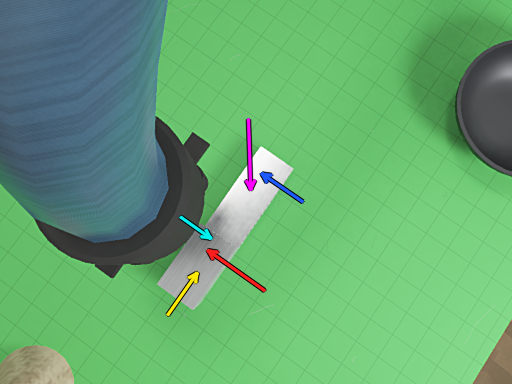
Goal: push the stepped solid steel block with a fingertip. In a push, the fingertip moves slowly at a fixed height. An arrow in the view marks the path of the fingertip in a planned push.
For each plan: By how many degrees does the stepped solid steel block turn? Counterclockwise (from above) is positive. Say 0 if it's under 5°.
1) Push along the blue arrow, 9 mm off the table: 16
